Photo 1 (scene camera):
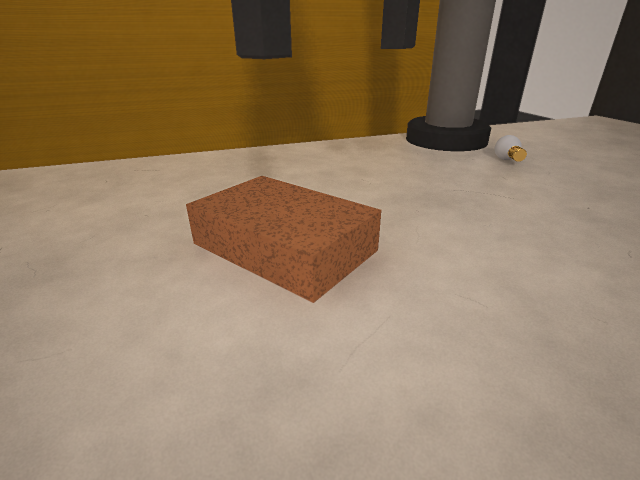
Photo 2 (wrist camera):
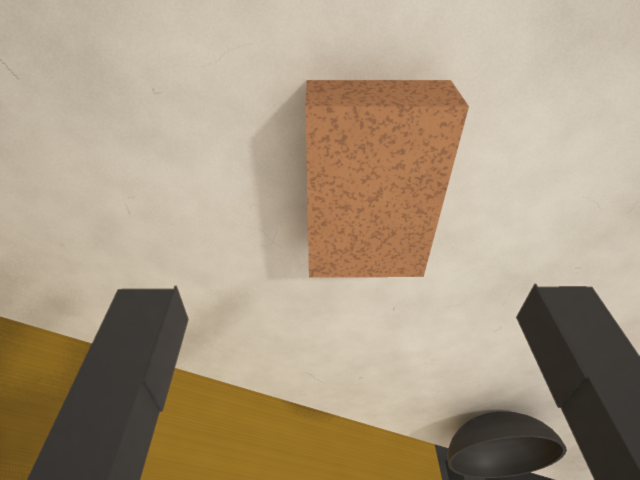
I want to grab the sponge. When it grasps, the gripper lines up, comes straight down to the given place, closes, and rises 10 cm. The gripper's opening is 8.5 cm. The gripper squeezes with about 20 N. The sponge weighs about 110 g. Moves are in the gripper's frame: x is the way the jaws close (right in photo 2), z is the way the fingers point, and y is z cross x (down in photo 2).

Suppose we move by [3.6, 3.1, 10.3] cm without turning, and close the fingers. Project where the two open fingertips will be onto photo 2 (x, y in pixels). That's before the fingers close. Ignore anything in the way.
[320, 178] and [492, 178]

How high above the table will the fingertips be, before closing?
-0.1 cm

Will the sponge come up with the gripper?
No.

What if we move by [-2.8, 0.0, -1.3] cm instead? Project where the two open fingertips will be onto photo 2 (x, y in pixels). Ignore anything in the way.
[42, 349] and [423, 346]

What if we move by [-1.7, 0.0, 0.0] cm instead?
[112, 303] and [454, 301]

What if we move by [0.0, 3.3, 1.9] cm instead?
[218, 321] and [468, 319]
